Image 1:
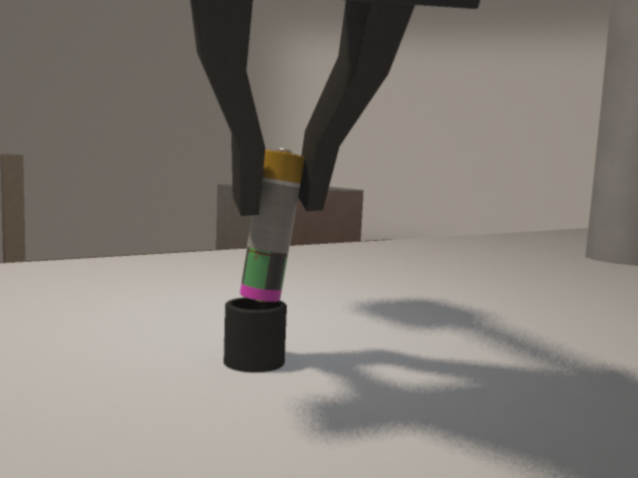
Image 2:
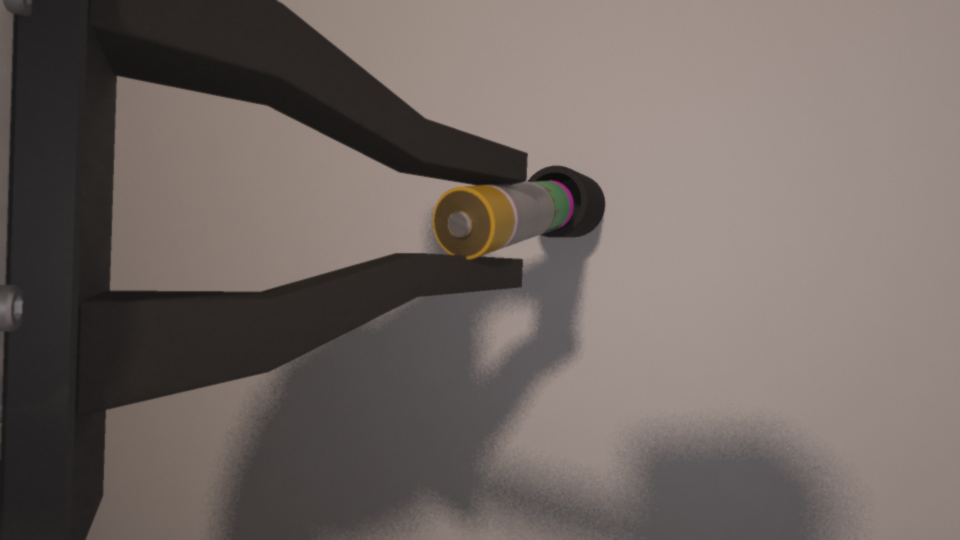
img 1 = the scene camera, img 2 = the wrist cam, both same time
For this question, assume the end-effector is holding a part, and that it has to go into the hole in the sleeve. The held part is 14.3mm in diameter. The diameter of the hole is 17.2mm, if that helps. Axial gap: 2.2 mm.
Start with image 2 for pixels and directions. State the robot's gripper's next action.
Swing the part's rear end 8° up in the image, pivoting on its tip. Move the part 1.2 mm up in the image. Then slide it straight in.
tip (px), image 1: [259, 297]
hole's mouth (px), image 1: [256, 303]
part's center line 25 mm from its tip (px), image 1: [271, 225]
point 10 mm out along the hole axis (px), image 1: [257, 275]
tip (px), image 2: [550, 205]
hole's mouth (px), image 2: [552, 201]
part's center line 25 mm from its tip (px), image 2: [514, 212]
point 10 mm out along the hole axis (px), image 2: [540, 199]
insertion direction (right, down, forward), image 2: [0.49, -0.07, 0.87]
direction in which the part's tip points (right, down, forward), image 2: [0.49, -0.20, 0.85]
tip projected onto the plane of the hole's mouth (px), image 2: [552, 205]
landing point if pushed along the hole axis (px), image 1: [259, 303]
